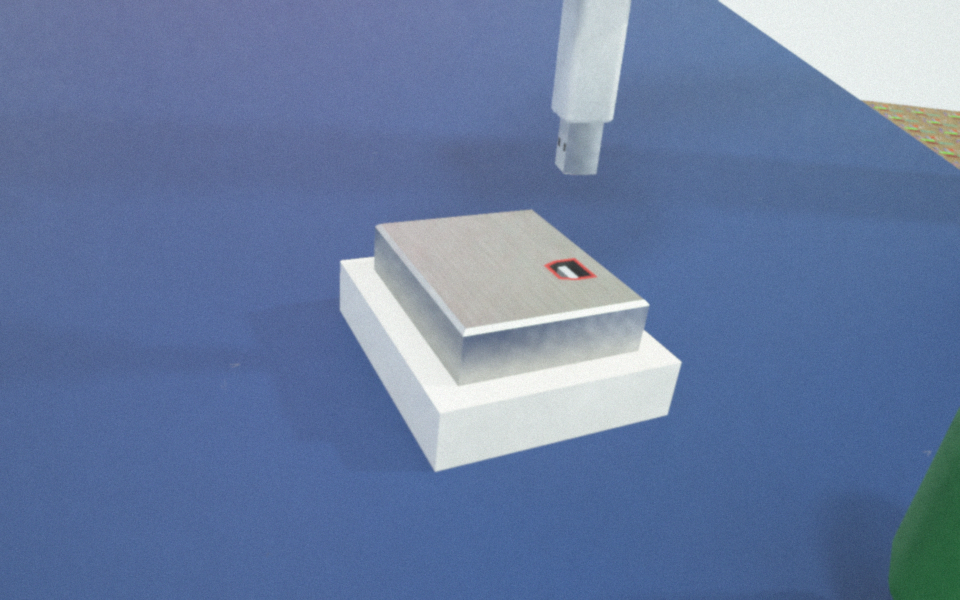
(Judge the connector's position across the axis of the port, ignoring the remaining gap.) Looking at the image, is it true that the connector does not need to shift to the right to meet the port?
No
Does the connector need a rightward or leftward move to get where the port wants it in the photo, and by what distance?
Rightward, 2.6 mm
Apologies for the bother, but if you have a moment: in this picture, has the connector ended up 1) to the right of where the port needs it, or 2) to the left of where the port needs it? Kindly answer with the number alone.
2
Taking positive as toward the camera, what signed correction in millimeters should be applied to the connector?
-1.9 mm
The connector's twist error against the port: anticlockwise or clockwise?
The twist error is clockwise.
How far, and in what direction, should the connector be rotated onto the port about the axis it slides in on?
11 degrees counterclockwise
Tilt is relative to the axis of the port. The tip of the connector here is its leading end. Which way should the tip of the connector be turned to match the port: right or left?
Left
